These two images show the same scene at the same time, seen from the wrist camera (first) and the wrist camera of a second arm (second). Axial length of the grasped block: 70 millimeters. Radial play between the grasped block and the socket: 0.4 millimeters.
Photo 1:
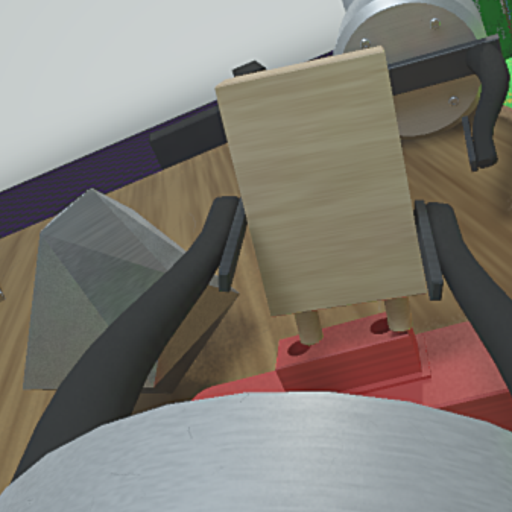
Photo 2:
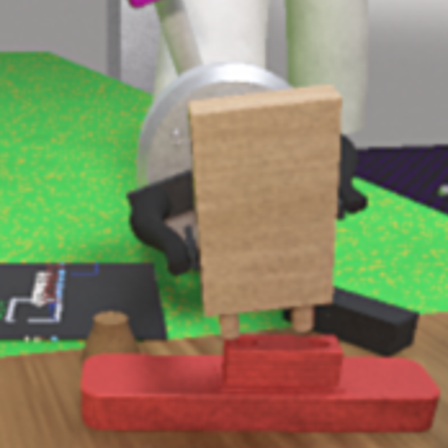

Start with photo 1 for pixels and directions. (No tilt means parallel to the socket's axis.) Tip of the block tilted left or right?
Left

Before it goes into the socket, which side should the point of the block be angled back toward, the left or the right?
It should be angled back toward the right.

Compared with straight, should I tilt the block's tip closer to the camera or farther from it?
Farther from the camera.

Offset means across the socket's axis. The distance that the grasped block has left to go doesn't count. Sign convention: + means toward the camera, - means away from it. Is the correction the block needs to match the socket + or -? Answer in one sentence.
The correction is -.

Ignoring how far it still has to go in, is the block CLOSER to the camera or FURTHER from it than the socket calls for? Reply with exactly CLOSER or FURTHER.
CLOSER

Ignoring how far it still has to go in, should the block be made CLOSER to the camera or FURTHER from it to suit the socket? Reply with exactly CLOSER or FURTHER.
FURTHER

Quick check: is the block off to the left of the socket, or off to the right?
It's off to the right.
